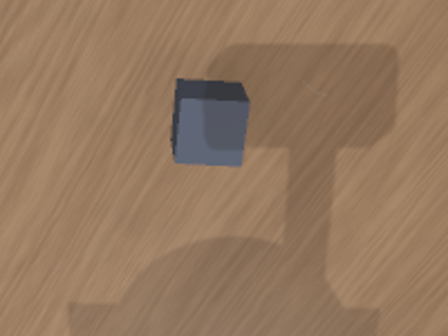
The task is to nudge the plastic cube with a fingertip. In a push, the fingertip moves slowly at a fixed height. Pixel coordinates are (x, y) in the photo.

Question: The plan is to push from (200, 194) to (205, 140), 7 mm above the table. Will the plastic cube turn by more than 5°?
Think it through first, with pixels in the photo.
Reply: In the photo, it goes mostly up.
The center of mass is at (208, 122). Projected to the push's height, it's at (206, 117).
The push's line passes through the center of mass.
Pushing up, through the center of mass, slides it with almost no turn.
Answer: No.
